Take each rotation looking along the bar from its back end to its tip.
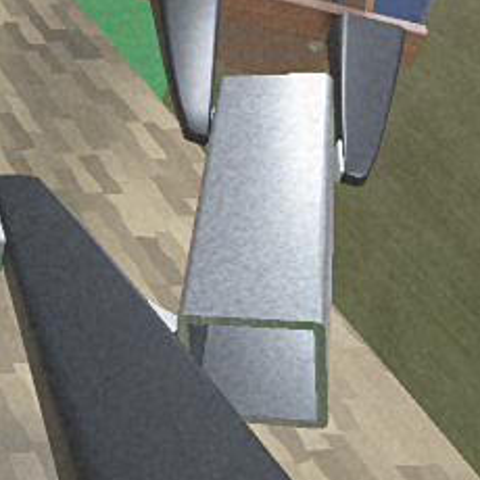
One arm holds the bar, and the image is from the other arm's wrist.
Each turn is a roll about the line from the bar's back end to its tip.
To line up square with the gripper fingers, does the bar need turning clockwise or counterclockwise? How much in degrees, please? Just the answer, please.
21.1° counterclockwise
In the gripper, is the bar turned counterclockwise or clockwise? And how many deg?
21.1° clockwise
